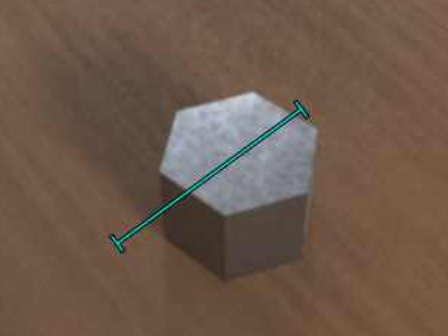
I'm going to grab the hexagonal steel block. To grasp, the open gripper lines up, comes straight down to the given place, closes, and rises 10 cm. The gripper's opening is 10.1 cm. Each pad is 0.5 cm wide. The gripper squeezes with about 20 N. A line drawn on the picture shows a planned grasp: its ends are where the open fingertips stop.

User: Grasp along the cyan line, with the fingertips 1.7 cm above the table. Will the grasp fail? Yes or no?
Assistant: No
